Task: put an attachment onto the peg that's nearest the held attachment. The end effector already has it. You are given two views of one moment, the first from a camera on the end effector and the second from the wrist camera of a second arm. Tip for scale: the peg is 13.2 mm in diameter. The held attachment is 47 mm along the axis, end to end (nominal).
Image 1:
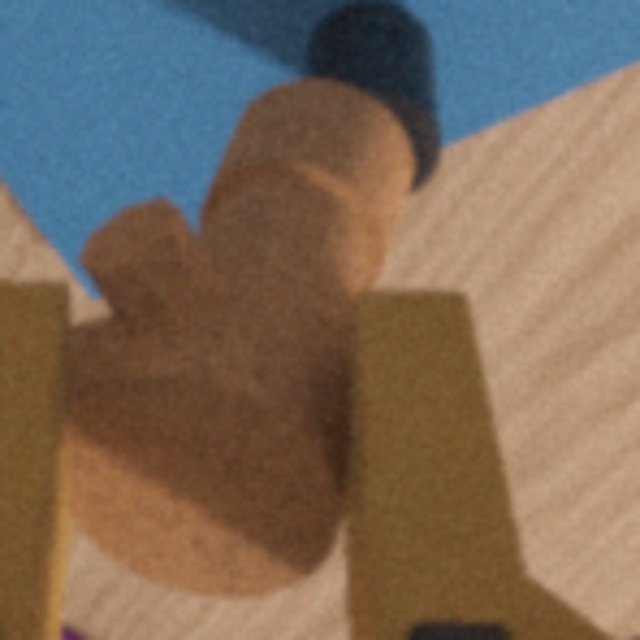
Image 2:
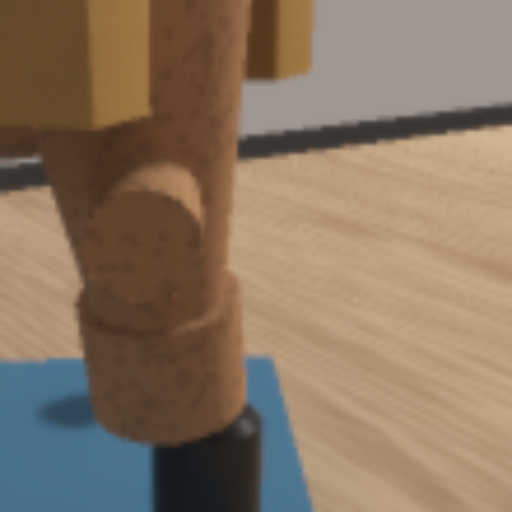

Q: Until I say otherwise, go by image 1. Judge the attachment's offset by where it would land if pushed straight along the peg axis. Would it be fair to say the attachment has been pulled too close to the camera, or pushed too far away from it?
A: pulled

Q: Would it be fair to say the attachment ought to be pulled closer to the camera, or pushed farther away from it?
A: pushed

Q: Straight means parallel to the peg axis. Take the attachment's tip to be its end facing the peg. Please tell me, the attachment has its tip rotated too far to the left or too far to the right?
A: Too far to the right.

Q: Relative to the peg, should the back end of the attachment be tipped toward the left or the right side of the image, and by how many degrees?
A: Toward the right side, 13 degrees

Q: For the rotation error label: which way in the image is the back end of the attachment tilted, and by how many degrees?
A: Left, 13°

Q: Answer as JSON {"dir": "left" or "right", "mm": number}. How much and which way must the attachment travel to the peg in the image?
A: {"dir": "right", "mm": 5}

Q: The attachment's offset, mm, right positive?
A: -5 mm
